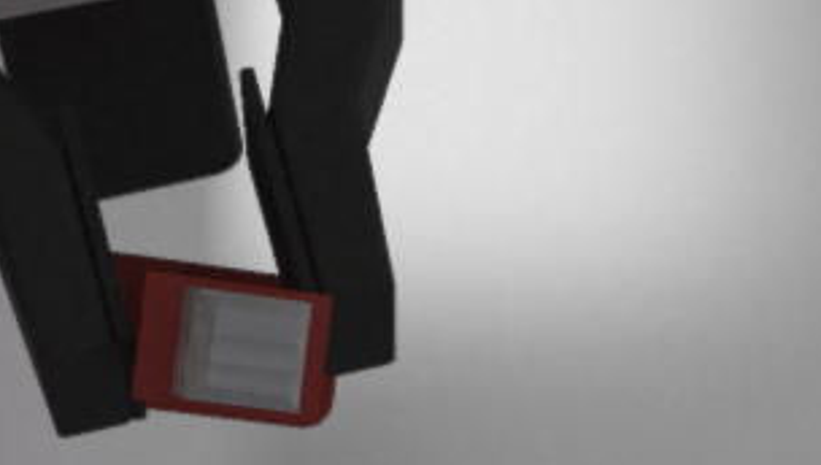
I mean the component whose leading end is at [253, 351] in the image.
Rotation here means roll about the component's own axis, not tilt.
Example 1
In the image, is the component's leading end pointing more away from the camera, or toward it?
toward
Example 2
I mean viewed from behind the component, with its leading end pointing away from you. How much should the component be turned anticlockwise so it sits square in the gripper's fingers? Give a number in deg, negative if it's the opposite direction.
-20
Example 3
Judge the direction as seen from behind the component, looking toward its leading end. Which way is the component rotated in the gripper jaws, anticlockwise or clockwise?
anticlockwise
